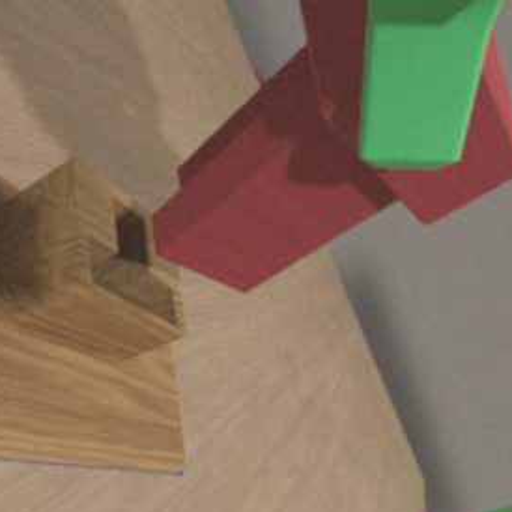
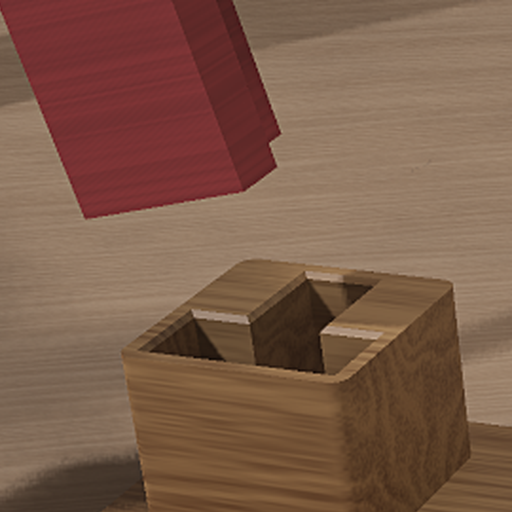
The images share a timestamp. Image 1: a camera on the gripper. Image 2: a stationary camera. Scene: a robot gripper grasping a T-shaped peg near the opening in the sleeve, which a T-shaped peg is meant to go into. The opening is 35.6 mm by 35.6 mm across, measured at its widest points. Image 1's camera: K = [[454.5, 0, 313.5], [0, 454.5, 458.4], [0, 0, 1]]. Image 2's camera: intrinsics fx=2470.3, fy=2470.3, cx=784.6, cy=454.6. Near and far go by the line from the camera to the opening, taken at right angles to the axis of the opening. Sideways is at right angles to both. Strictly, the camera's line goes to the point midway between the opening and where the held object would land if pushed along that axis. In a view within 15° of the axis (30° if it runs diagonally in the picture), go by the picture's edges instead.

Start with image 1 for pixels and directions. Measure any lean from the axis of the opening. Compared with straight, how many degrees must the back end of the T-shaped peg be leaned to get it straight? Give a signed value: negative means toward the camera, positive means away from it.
+11°
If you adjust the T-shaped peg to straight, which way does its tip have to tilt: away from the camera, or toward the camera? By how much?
Toward the camera, 11 degrees
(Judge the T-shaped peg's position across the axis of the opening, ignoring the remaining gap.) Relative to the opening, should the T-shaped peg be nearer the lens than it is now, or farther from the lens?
Farther
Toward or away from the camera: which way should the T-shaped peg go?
Away from the camera
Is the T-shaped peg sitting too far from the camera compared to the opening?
No
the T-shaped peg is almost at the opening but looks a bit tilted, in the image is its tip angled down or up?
its tip is angled down.
